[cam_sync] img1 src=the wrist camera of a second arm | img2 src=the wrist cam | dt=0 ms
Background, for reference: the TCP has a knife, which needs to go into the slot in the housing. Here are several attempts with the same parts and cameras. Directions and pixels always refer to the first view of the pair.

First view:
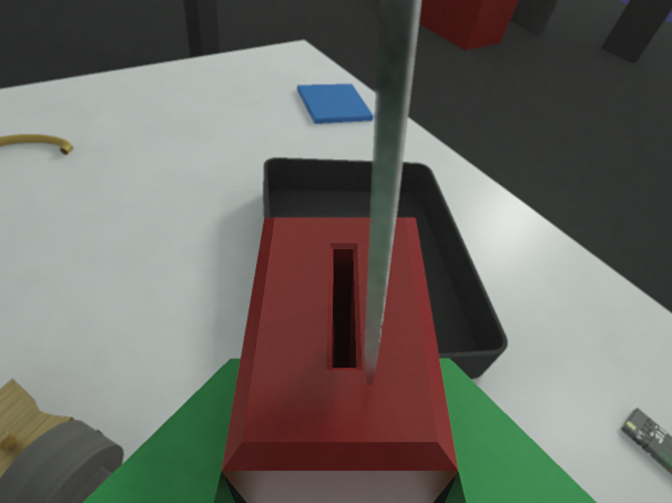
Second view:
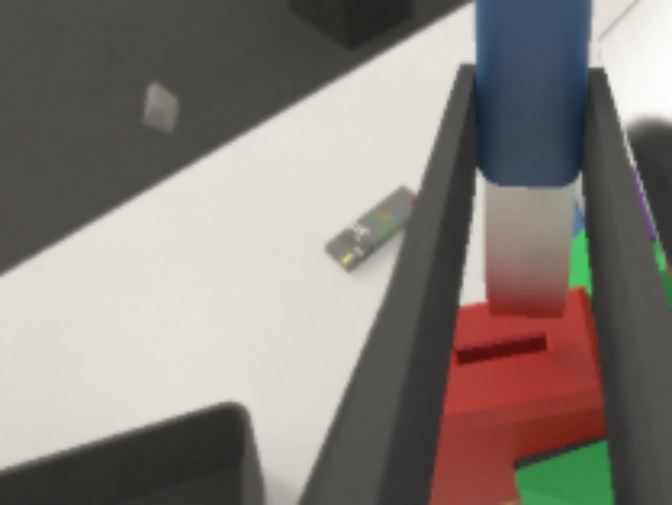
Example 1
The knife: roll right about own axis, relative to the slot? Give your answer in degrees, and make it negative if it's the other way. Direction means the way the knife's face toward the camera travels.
-10.1
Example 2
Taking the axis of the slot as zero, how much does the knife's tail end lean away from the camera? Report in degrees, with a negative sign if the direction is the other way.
-2.0
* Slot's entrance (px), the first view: (343,299)

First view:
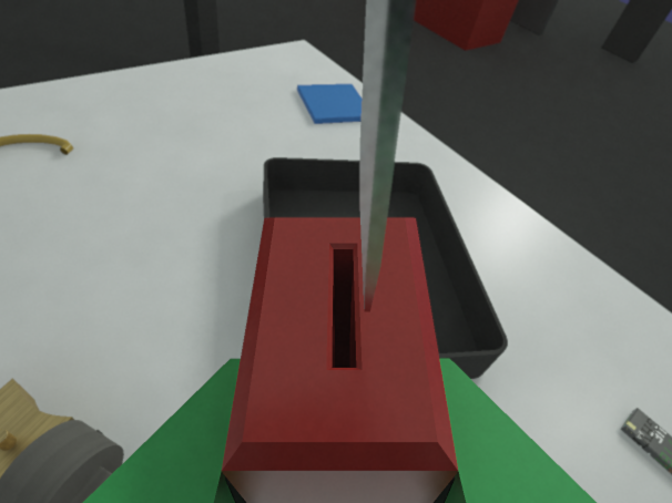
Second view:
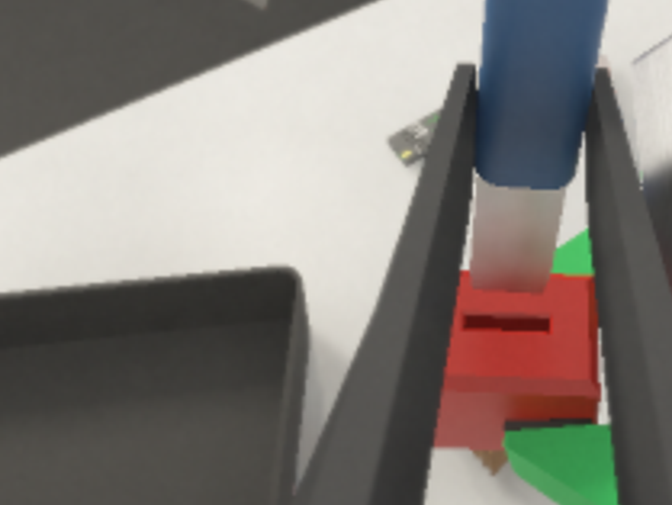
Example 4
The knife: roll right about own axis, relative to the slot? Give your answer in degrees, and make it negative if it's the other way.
0.0
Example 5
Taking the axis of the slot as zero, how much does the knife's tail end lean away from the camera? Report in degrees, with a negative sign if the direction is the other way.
-3.8
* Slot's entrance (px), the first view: (343,299)

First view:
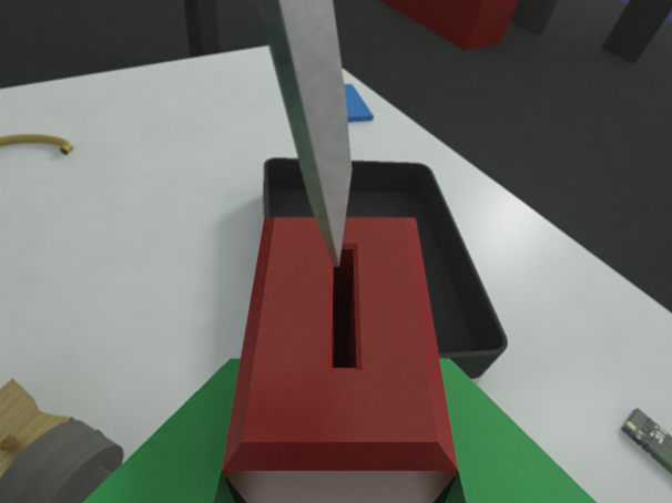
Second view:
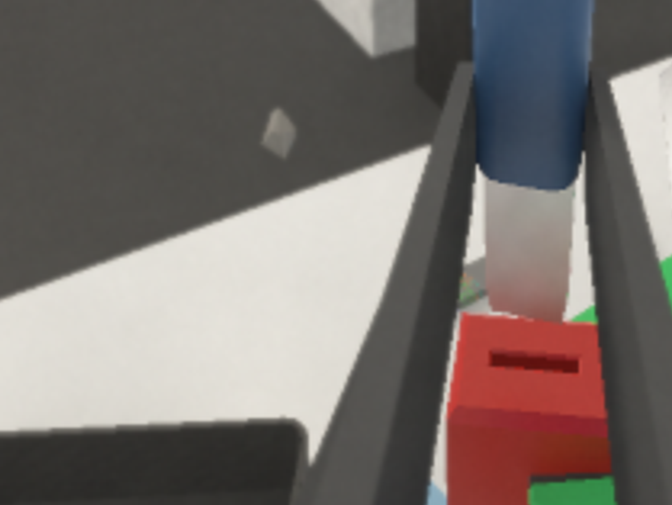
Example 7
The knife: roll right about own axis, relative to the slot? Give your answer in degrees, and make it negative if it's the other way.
-5.9
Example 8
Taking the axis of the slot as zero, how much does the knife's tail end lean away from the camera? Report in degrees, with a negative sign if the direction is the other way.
-0.6
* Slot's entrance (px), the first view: (343,299)

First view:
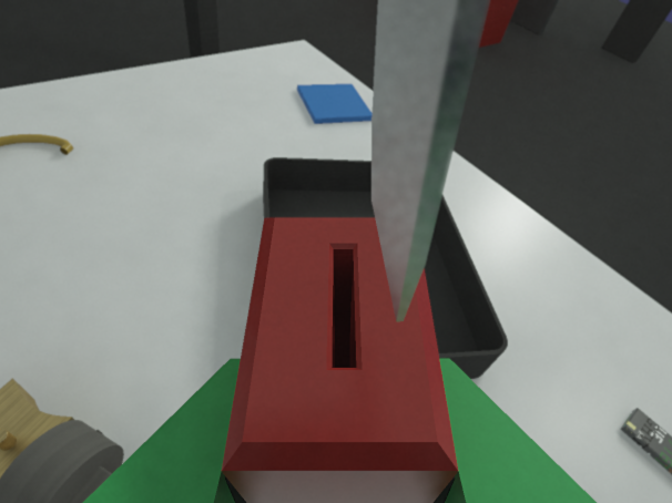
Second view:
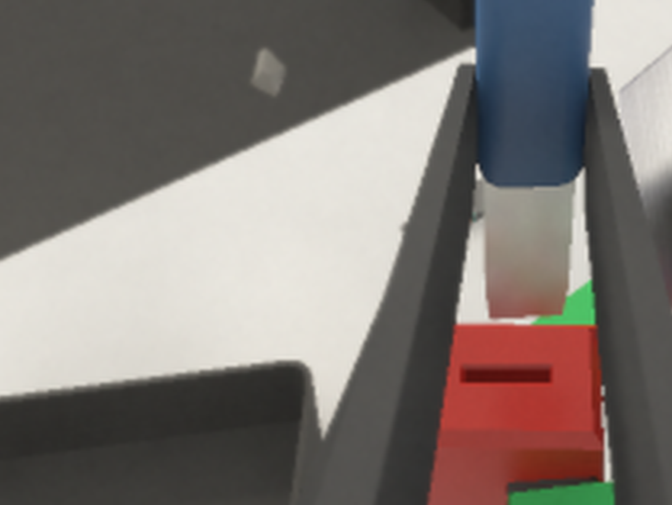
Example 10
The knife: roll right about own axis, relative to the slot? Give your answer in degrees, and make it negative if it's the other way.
5.4
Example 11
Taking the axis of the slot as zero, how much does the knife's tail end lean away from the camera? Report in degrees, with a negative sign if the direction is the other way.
-2.7
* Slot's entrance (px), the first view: (343,299)

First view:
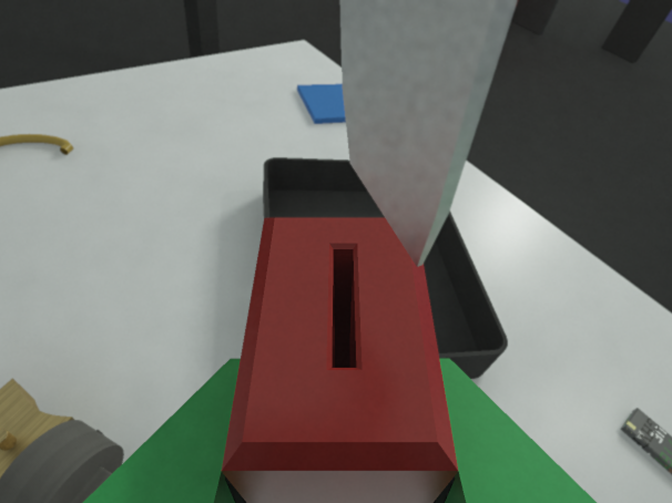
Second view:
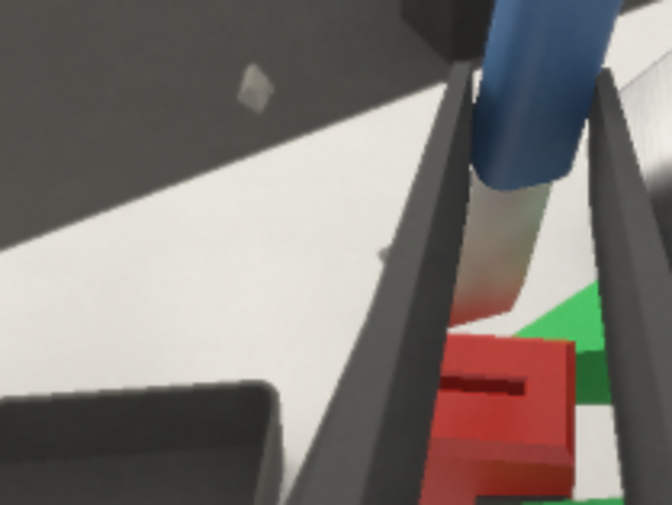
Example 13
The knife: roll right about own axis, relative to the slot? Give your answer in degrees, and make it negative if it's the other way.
24.3
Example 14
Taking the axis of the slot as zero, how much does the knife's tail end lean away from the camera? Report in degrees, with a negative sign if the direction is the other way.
-9.5
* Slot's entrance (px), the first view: (343,299)

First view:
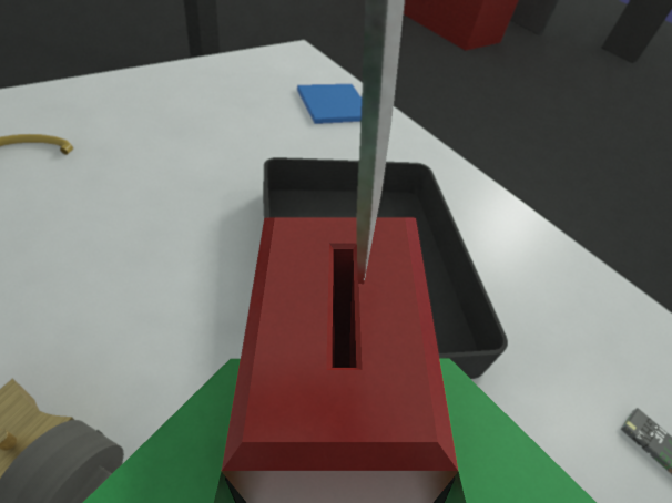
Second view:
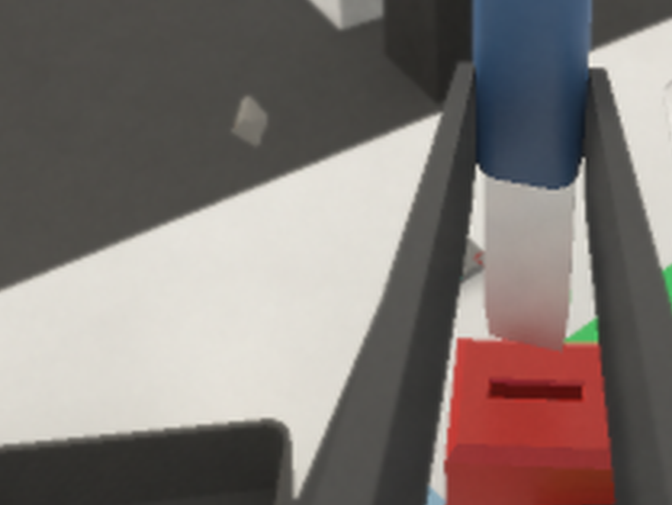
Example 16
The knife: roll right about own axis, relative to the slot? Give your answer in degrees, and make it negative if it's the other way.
-10.7
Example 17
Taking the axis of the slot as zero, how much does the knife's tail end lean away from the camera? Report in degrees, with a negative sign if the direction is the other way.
0.0
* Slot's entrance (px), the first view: (343,299)
